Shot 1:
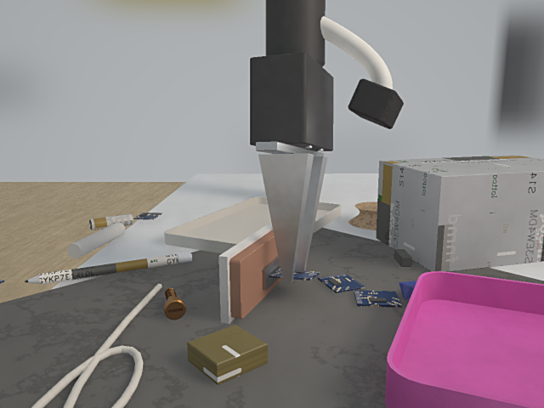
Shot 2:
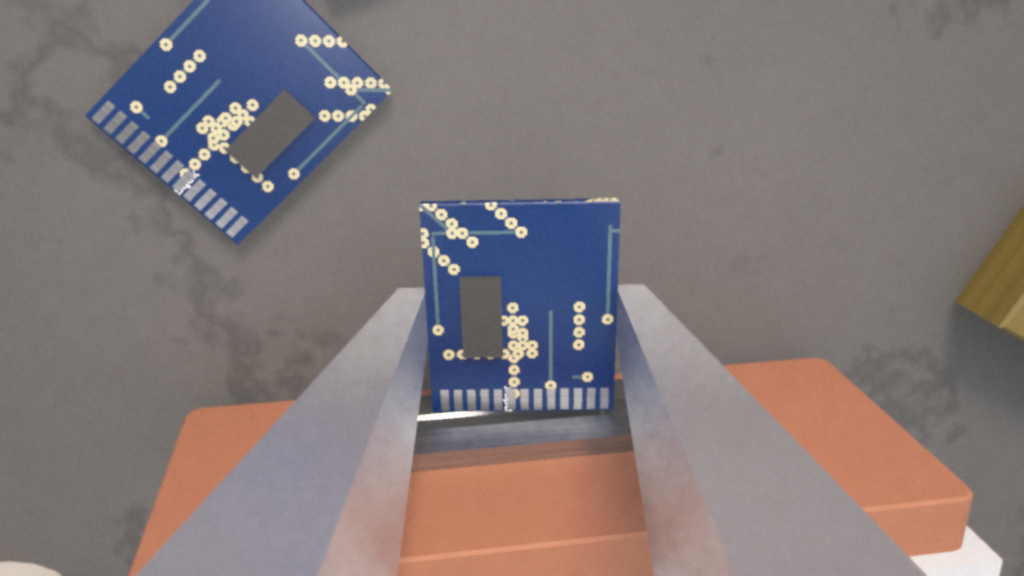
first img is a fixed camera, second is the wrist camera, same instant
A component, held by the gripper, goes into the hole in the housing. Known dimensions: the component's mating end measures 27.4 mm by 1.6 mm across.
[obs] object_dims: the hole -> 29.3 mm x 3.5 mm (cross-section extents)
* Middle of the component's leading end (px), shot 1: (274, 273)
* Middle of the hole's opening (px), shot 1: (275, 271)
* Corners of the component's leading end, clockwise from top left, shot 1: (268, 275), (280, 269), (280, 271), (268, 277)
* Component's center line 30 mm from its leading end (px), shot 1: (311, 275)
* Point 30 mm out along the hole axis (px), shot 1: (311, 275)
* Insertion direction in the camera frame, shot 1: [-0.93, -0.07, 0.36]
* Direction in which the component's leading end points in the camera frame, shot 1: [-0.94, -0.02, 0.35]
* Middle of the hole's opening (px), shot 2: (509, 415)
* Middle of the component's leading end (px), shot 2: (522, 408)
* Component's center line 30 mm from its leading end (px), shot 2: (520, 224)
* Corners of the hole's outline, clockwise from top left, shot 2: (411, 418), (600, 401), (606, 412), (412, 429)
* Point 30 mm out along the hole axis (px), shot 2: (507, 225)
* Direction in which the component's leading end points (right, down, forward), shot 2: [0.02, 0.91, 0.41]
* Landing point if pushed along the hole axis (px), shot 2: (522, 410)
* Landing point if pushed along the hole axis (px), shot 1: (274, 273)
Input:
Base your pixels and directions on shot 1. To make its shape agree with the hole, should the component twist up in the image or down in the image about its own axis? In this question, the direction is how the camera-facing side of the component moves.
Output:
Down
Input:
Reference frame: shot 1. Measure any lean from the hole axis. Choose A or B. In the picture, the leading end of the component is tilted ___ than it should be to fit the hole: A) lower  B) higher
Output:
A
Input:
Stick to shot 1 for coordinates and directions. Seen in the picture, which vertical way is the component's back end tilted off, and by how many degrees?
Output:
Up, 3.1°
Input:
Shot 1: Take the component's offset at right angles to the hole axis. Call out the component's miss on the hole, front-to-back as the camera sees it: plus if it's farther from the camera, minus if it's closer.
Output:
-1.7 mm
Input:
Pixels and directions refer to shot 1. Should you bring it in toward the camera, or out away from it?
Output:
Out away from it
